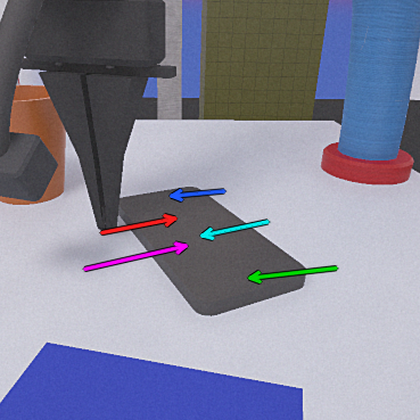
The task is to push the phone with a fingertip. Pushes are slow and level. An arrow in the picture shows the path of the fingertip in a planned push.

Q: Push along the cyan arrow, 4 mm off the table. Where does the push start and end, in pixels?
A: From (267, 221) to (202, 235)

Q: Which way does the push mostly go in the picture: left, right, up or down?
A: left

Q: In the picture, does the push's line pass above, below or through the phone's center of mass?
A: Through it

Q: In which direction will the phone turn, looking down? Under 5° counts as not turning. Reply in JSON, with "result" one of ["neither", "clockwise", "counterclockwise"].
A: {"result": "neither"}
